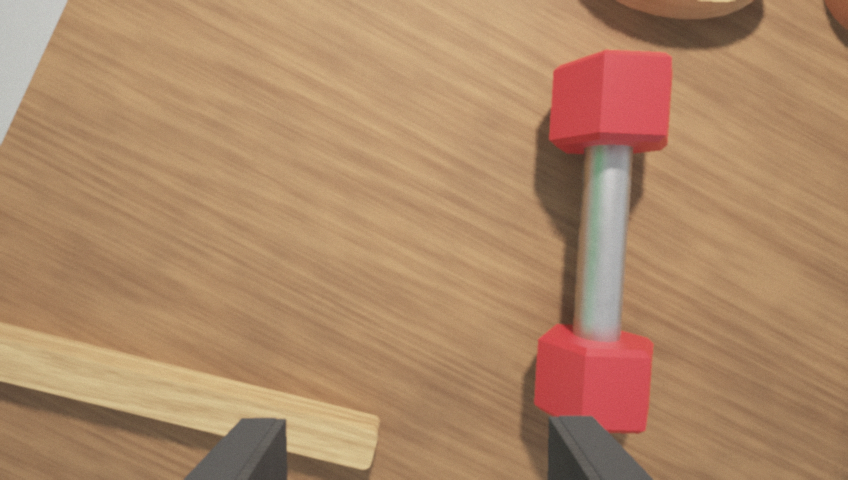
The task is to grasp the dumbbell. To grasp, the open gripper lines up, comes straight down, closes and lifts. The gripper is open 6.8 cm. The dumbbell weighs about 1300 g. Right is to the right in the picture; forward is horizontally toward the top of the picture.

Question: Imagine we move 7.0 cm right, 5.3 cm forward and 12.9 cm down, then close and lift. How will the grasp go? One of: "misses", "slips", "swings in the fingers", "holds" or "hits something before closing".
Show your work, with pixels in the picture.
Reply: Open fingertips: (483, 236) and (608, 236)
Their height above the table: 2.1 cm
Way in: a finger hits the dumbbell at (623, 215).
Answer: hits something before closing
